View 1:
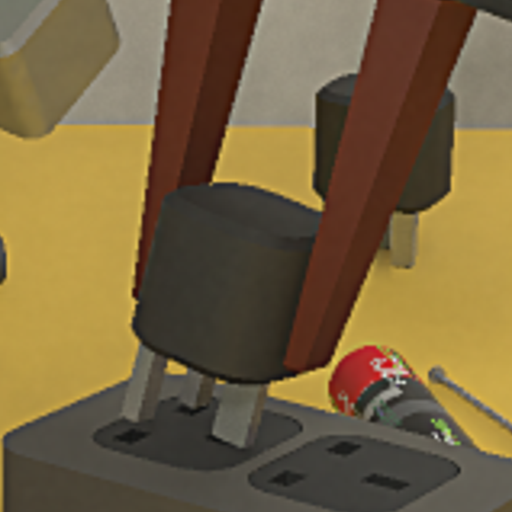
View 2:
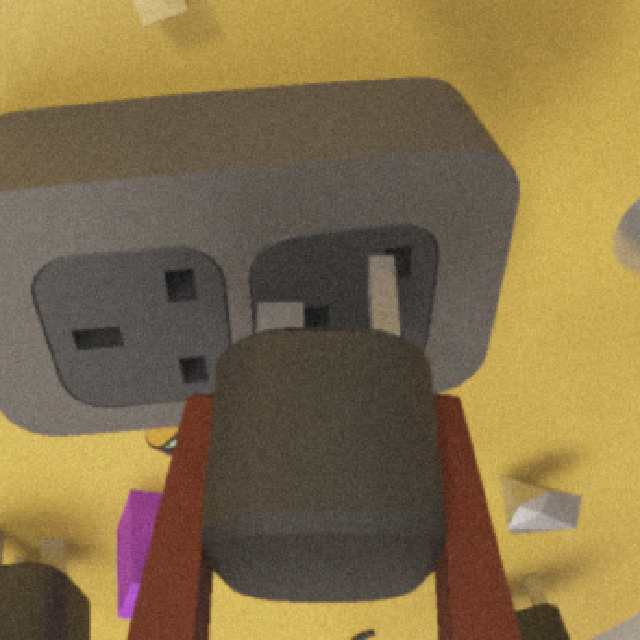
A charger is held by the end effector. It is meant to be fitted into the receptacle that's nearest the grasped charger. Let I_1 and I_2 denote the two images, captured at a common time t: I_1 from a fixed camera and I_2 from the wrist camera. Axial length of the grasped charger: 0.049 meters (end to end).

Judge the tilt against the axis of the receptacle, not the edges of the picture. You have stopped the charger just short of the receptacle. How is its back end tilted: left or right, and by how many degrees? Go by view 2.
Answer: Left, 11.3°
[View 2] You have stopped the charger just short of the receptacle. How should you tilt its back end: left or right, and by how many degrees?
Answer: Right, 11.3°
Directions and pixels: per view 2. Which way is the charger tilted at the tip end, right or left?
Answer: Right
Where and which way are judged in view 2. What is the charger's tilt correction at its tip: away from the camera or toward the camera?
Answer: The tip needs 6.7° away from the camera.
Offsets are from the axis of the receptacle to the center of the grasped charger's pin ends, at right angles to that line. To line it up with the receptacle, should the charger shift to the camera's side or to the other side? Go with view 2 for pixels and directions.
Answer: the other side
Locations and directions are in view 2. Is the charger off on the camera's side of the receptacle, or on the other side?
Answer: the camera's side
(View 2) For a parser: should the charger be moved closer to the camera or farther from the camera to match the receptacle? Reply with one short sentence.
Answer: It should be moved farther from the camera.
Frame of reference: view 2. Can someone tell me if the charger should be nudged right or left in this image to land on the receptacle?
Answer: It should be nudged right.
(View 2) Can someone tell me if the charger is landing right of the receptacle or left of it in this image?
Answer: It's landing left of it.
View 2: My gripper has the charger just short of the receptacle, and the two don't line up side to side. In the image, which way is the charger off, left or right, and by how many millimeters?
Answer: Left, 3.4 mm
